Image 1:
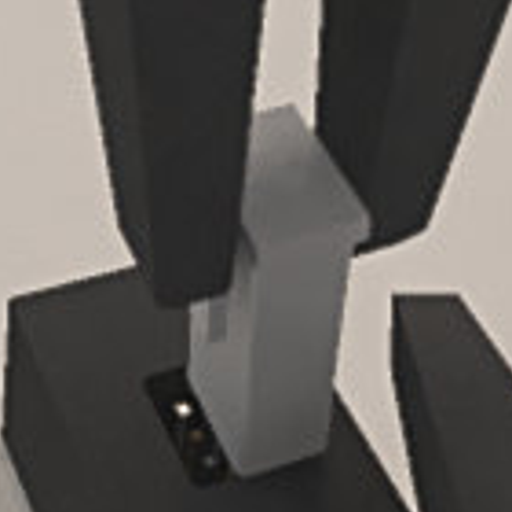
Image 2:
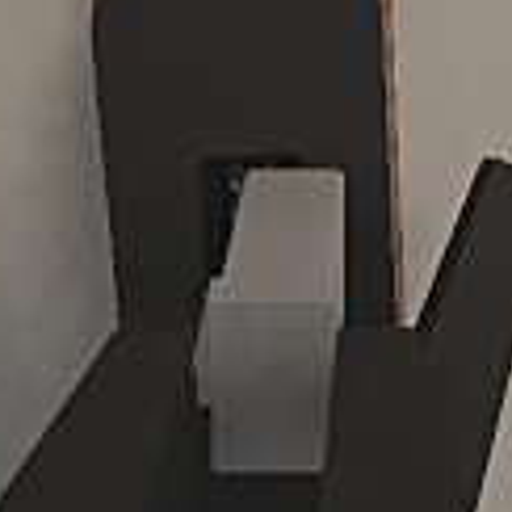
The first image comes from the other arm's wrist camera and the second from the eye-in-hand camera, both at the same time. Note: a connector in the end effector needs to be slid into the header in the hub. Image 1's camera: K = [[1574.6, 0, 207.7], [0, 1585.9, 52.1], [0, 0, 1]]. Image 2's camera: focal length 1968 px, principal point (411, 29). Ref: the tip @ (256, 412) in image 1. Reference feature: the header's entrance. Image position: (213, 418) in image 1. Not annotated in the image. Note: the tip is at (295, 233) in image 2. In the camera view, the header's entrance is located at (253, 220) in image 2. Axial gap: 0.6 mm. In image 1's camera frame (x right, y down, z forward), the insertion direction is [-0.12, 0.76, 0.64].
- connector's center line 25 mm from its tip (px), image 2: (273, 385)
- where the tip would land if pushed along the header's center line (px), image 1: (255, 417)
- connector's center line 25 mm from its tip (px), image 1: (276, 176)

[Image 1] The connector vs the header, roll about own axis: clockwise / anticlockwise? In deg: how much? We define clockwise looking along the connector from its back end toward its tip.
clockwise, 2°

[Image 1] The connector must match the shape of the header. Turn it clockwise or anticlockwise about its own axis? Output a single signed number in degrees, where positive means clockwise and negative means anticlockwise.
-2
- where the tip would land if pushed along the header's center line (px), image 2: (295, 229)

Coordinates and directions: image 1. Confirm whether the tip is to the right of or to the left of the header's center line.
right
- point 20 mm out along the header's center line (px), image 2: (252, 348)

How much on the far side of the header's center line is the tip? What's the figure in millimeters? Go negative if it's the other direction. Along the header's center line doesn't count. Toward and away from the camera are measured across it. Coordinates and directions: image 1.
1.0
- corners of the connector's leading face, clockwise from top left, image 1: (185, 375), (272, 349), (329, 451), (238, 481)

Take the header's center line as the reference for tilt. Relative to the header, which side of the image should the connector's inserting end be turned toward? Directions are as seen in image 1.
Left
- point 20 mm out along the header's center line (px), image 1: (248, 239)
